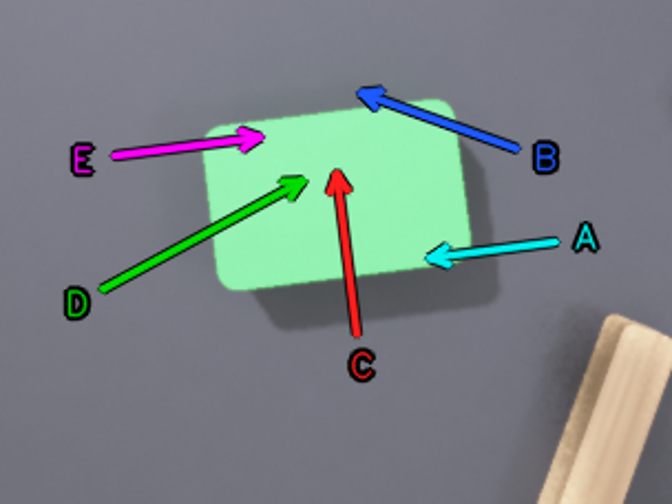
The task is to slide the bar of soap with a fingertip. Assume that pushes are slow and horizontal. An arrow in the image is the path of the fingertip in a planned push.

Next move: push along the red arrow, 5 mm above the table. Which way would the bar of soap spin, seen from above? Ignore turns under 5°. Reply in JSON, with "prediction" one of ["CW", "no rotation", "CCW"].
{"prediction": "no rotation"}
